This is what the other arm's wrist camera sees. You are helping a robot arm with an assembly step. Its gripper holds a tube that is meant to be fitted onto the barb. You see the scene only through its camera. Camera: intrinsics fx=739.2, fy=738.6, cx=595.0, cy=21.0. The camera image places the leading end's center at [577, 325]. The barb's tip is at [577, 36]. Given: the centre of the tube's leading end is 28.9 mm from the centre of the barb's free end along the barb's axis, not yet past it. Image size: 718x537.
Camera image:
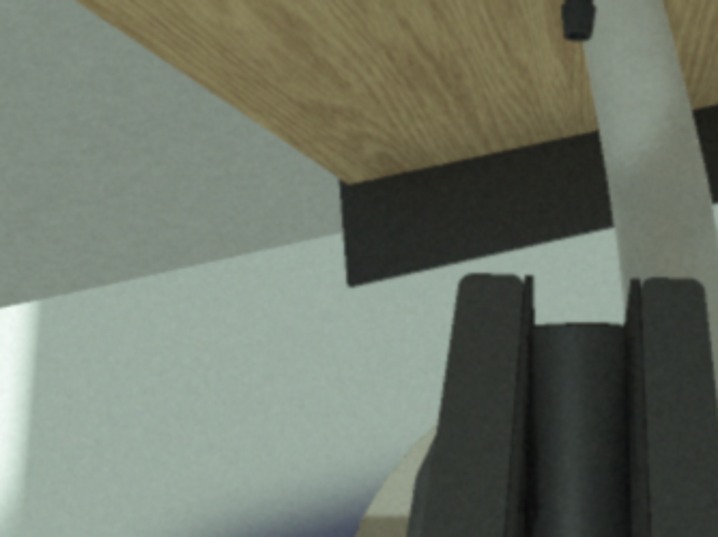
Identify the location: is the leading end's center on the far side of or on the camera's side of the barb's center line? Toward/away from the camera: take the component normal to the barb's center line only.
far side
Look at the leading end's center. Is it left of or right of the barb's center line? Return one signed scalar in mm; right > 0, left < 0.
1
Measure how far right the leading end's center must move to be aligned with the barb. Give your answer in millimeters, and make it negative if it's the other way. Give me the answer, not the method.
-1
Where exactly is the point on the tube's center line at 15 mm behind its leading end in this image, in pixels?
[578, 517]
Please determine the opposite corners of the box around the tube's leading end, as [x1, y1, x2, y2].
[528, 322, 625, 328]
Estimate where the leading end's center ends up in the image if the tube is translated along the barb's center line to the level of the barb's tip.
[584, 41]
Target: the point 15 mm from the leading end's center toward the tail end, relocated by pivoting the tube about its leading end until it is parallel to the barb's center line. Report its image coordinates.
[571, 517]
